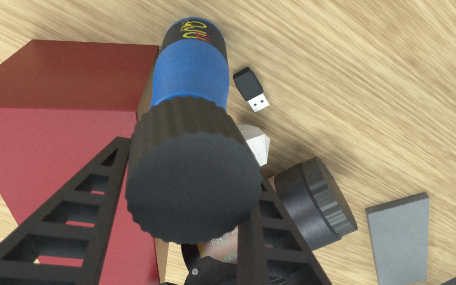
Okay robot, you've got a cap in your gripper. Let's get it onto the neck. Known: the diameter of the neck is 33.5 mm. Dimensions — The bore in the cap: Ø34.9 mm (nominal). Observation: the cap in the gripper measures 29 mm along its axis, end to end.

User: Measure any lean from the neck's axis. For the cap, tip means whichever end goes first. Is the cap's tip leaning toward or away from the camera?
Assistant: It's leaning away from the camera.
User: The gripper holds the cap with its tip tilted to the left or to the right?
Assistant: The tip is tilted to the left.
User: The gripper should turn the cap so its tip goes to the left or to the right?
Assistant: So the tip goes to the right.
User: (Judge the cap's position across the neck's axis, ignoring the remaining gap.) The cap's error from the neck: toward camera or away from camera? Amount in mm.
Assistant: Toward camera, 2 mm.
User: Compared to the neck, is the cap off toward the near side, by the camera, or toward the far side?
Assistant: Toward the near side, 2 mm.
